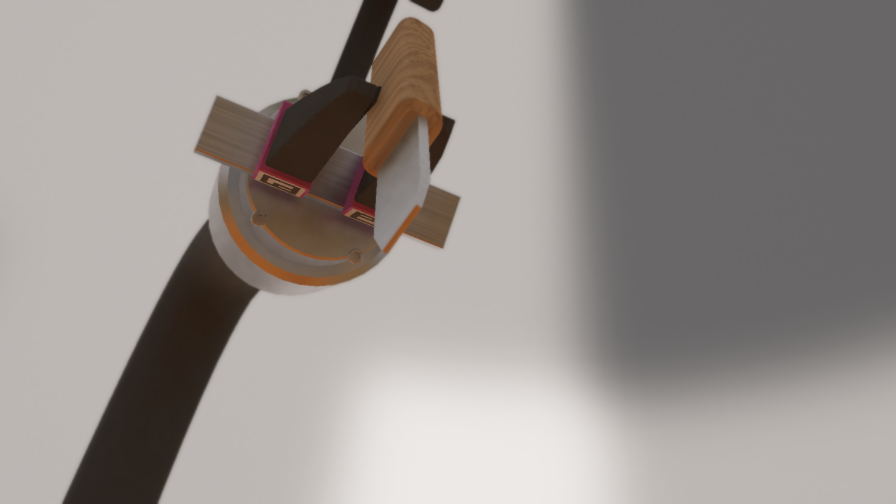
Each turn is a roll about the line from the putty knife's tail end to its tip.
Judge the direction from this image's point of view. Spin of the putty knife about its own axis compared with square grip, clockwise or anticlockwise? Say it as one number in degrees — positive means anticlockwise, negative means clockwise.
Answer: -9
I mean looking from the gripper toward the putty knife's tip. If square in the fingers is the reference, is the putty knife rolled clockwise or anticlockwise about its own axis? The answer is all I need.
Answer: Anticlockwise
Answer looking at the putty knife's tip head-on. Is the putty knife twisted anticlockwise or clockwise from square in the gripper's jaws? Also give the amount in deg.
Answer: Clockwise, 9°
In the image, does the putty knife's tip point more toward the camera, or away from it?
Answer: Toward
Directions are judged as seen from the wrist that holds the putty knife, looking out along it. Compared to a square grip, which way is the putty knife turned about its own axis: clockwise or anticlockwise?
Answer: Anticlockwise
